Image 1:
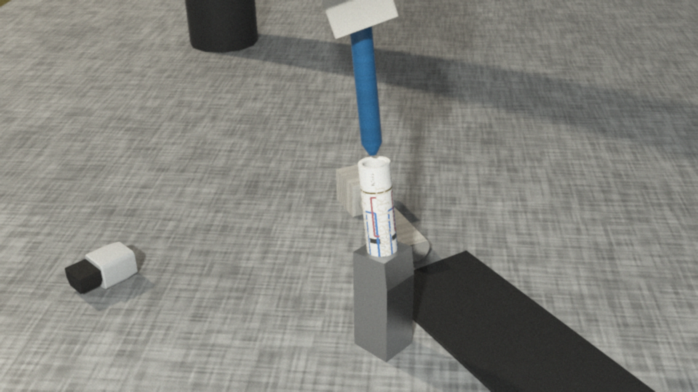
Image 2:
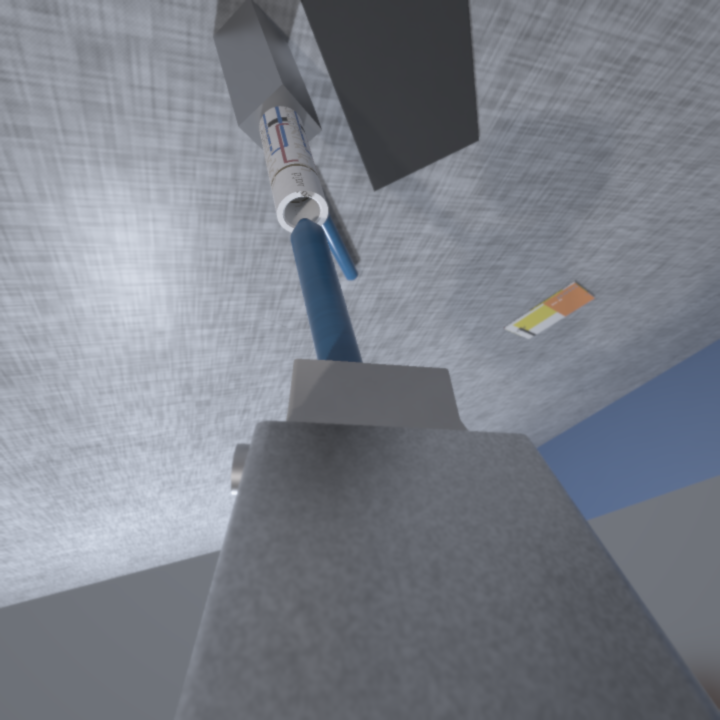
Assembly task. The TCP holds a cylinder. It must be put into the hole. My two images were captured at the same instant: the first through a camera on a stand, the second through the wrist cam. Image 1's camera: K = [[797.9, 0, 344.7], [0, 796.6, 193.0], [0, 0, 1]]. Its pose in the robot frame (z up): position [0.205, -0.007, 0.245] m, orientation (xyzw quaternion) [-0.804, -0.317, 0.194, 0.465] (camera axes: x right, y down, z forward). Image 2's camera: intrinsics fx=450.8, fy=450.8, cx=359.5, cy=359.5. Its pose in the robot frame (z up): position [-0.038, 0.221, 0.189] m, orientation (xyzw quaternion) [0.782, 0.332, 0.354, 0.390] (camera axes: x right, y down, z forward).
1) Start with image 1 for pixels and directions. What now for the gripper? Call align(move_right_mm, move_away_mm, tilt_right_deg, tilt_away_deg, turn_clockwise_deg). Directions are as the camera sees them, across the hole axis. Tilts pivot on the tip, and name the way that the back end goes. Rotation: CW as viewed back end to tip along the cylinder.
align(0.1, 0.2, 0, -1, 0)
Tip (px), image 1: (372, 154)
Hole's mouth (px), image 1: (373, 162)
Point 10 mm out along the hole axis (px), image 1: (371, 137)
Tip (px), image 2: (304, 223)
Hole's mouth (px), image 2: (302, 213)
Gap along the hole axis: 3 mm
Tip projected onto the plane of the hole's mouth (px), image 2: (302, 214)
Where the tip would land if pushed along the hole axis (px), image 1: (373, 162)
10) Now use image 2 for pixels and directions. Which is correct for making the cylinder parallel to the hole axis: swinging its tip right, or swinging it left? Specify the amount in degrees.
0°
